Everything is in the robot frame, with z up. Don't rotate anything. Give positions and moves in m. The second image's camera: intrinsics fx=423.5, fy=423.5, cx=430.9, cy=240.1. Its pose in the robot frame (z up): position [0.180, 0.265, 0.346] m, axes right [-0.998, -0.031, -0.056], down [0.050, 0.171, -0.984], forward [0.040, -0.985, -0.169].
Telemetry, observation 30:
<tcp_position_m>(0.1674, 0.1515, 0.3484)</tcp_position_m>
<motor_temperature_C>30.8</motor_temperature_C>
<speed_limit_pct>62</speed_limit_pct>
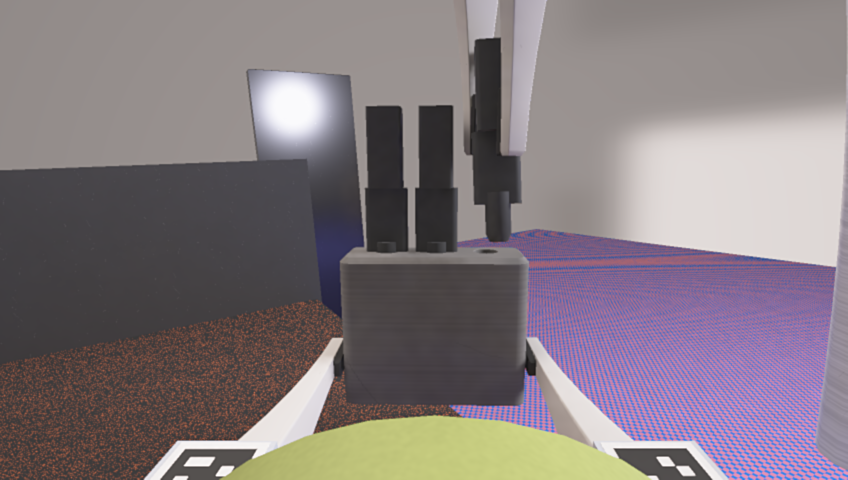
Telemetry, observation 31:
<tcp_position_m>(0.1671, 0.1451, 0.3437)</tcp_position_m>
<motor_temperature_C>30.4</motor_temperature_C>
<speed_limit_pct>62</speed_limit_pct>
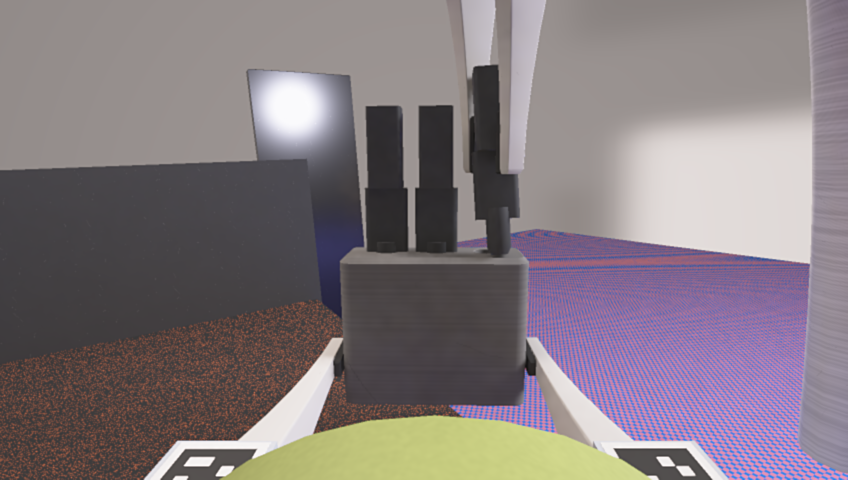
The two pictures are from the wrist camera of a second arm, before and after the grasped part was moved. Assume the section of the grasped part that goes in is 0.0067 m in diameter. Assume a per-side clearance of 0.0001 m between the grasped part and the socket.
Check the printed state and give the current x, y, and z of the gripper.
(0.1671, 0.1451, 0.3437)
